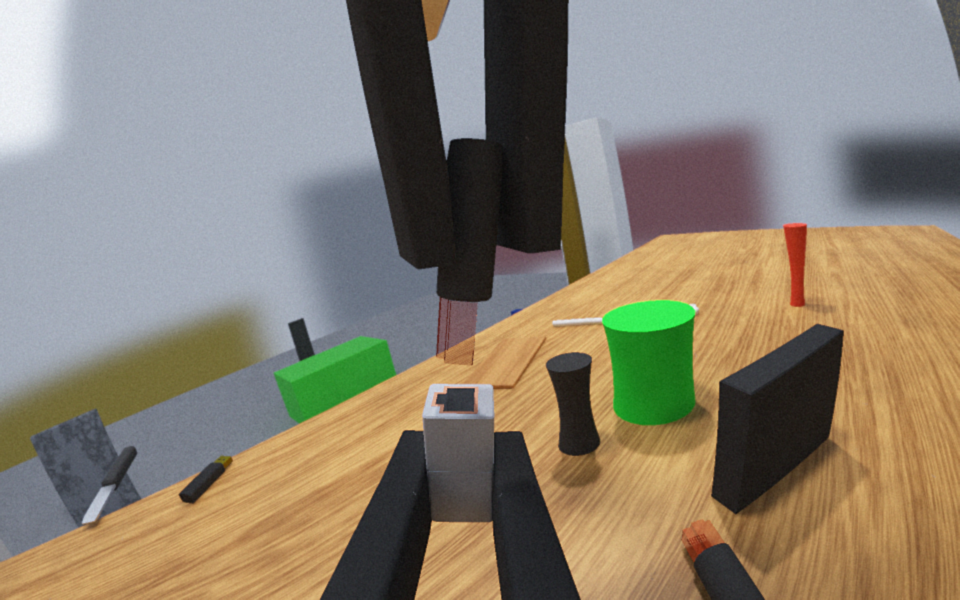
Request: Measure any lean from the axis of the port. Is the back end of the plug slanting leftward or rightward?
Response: It slants rightward.

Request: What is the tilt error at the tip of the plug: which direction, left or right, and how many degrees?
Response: Left, 5°

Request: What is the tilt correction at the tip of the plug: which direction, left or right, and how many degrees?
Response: Right, 5°

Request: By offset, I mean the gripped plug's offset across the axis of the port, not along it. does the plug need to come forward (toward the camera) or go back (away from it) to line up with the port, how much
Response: forward, 2.2 mm

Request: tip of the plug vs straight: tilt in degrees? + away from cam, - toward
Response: -5°

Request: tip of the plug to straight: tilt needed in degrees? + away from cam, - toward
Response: +5°

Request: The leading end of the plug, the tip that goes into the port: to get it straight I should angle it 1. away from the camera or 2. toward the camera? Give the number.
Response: 1
